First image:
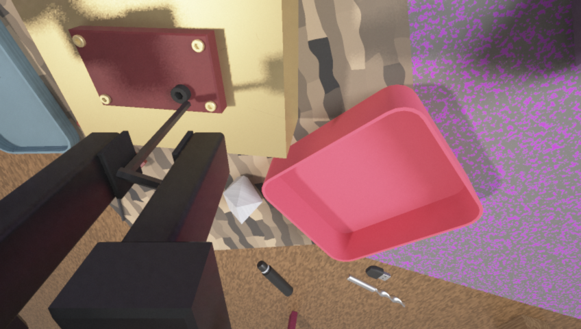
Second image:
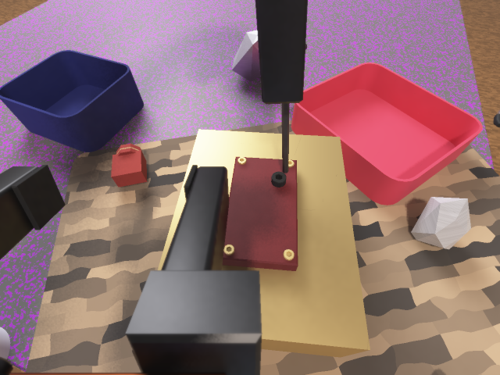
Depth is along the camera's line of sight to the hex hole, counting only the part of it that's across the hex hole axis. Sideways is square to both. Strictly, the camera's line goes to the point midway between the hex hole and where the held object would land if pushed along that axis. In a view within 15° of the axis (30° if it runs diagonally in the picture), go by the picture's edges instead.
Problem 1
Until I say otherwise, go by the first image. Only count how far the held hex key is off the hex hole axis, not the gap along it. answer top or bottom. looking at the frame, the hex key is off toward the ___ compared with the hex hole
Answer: bottom
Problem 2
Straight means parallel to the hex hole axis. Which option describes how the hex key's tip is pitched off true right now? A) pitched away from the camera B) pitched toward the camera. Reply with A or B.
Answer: A
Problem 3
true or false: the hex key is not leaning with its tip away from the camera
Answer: false
